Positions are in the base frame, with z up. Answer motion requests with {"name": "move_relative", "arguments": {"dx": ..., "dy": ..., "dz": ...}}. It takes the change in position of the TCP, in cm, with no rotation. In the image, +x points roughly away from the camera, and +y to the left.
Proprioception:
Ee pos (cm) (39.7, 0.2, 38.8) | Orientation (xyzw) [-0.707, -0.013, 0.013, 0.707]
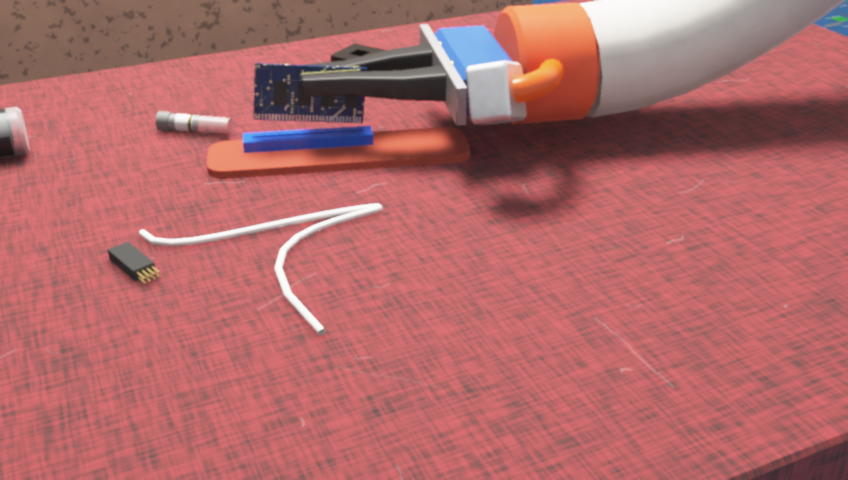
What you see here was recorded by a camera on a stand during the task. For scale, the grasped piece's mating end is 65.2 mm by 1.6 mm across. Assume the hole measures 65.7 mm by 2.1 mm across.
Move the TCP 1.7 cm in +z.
{"name": "move_relative", "arguments": {"dx": 0.0, "dy": 0.0, "dz": 1.7}}
